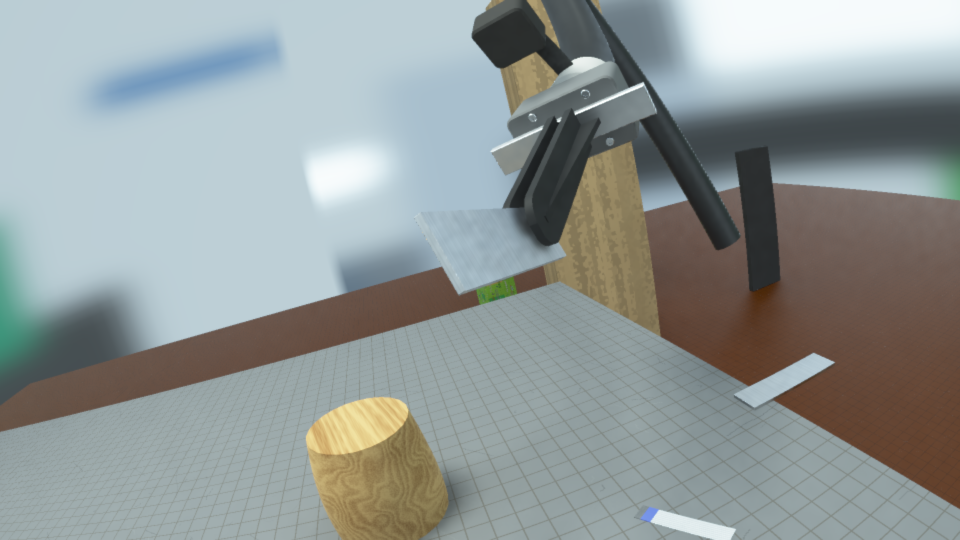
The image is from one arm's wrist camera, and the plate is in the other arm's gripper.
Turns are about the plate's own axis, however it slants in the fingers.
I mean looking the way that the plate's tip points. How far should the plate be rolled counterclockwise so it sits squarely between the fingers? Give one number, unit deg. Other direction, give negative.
+14
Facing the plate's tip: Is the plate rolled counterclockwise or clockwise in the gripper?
counterclockwise
